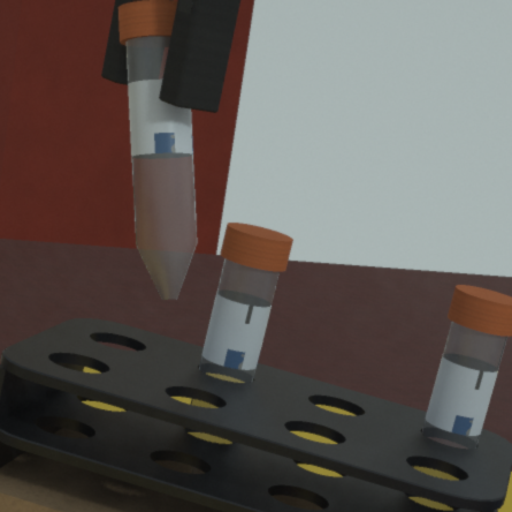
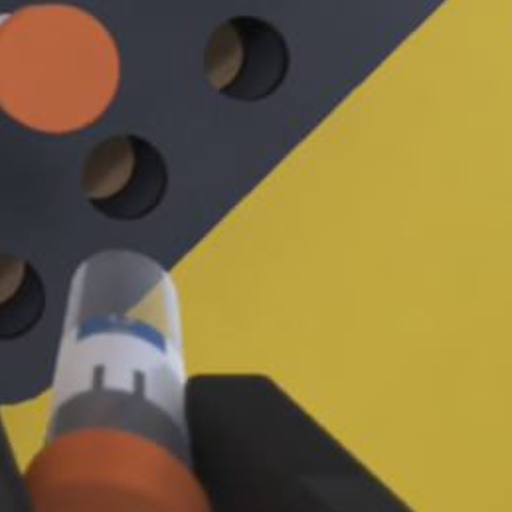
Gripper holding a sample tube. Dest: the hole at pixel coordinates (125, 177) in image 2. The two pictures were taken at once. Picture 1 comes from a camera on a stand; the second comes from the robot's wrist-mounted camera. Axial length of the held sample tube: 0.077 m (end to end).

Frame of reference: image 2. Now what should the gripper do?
Swing the sample tube's tail end 18 degrees right and 7 degrees up in the image, pivoting on its tip. Shift the sample tube 7.5 mm right and 10.3 mm up in the image. Then slide it straight in.
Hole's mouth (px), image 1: [195, 397]
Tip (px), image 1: [169, 299]
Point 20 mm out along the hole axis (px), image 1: [212, 326]
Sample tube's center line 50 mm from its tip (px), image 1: [160, 109]
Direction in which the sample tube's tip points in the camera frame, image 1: [0.04, 1.00, 0.04]
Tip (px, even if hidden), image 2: [125, 263]
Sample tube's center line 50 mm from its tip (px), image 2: [117, 423]
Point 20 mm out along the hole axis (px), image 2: [159, 198]
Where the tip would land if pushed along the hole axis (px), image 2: [87, 230]
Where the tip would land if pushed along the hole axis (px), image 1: [149, 385]
